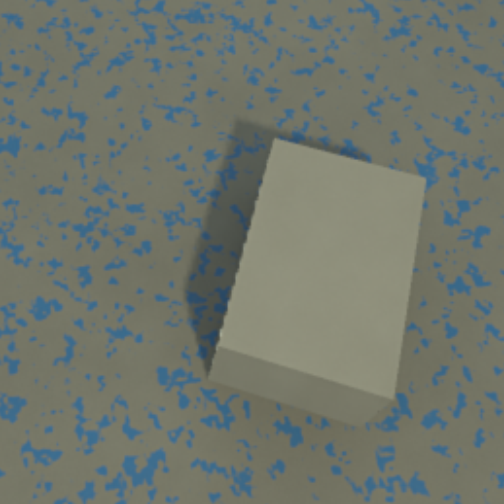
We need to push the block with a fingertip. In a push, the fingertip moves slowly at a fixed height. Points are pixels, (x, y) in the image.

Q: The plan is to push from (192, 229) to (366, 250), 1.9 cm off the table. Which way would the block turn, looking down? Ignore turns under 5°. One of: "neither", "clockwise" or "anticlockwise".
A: clockwise
